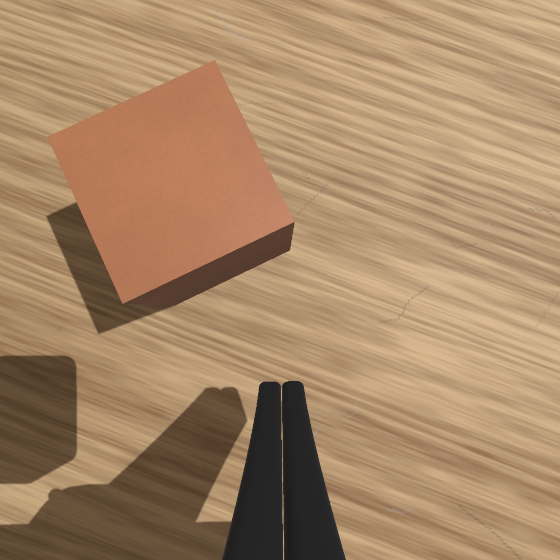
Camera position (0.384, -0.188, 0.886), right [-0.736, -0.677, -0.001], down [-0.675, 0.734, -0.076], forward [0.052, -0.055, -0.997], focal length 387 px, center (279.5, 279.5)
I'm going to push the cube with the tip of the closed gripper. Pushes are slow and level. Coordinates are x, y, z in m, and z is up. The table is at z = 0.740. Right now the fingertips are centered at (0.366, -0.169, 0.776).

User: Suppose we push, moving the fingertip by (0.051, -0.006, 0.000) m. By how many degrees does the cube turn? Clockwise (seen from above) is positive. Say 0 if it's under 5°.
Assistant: 19

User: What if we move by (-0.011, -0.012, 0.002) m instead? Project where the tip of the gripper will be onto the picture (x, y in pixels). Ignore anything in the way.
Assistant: (340, 399)

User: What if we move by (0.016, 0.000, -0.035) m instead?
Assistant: (249, 351)

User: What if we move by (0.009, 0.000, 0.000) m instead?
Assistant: (256, 379)

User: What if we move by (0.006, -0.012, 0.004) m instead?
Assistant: (297, 359)

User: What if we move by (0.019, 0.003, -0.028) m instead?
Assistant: (234, 353)

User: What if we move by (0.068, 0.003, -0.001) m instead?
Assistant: (102, 249)

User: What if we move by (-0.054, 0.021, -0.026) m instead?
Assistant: (357, 542)
